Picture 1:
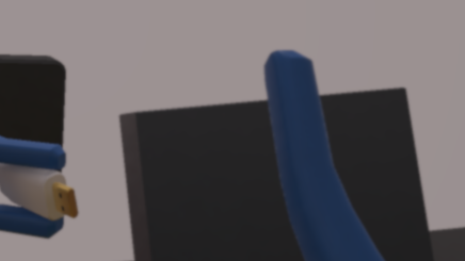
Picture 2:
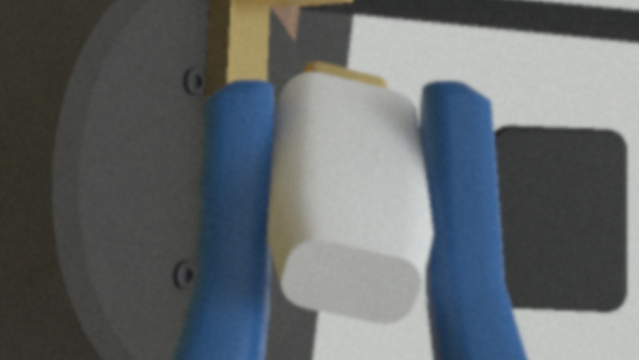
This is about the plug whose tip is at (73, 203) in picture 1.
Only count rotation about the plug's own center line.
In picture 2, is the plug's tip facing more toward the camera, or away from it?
away
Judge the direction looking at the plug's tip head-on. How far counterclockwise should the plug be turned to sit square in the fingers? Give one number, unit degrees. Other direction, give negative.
-15
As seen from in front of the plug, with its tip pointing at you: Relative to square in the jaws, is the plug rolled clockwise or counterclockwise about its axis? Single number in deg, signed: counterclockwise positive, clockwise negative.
15
